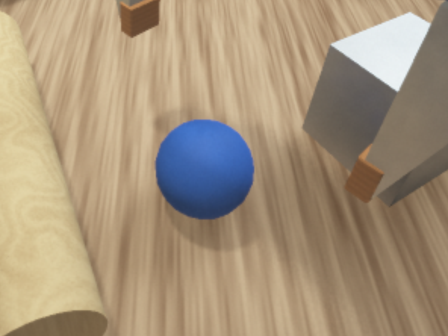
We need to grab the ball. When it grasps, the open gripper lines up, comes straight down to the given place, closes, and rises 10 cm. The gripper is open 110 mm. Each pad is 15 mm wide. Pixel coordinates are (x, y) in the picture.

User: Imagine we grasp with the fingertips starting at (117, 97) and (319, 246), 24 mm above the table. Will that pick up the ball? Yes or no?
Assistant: Yes
